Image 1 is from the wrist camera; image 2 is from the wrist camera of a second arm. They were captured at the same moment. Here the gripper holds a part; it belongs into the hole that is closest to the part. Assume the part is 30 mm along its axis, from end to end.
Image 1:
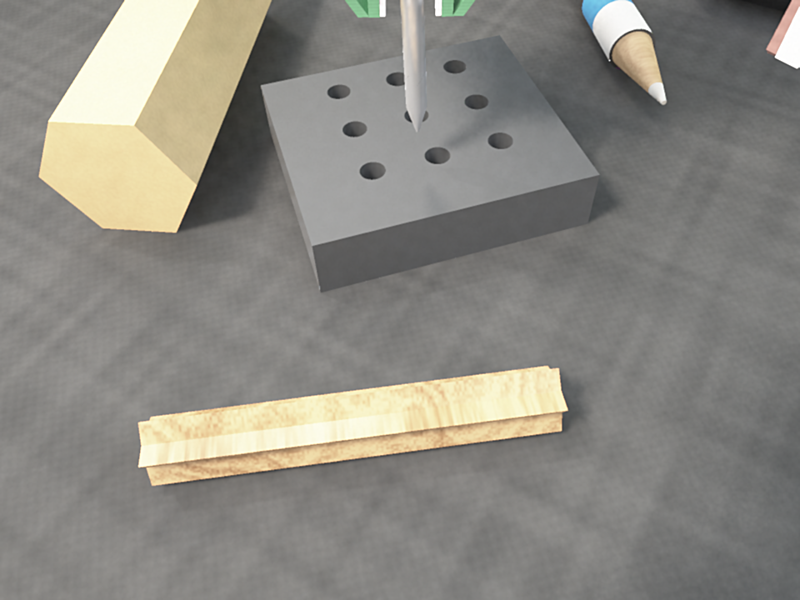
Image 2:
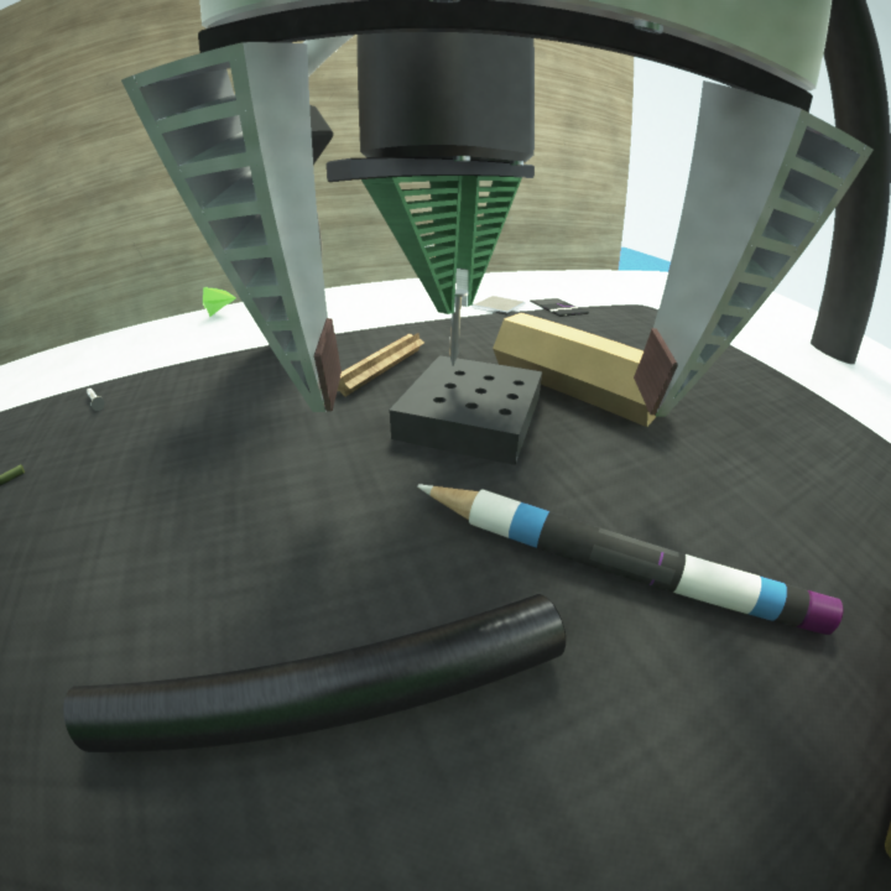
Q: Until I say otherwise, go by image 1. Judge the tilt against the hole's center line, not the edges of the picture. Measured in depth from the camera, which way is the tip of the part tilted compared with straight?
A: Toward the camera
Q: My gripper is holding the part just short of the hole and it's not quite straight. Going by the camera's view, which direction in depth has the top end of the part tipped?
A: Away from the camera
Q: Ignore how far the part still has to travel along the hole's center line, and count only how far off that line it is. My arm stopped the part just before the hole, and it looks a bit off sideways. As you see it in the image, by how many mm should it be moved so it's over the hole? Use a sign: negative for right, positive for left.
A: -4 mm
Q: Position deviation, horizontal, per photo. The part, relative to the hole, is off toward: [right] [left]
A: Left
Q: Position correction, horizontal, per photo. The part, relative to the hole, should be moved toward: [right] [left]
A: Right
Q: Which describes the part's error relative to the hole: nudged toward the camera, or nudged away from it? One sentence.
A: It's nudged toward the camera.
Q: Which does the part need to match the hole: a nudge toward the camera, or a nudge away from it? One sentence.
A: It needs a nudge away from the camera.
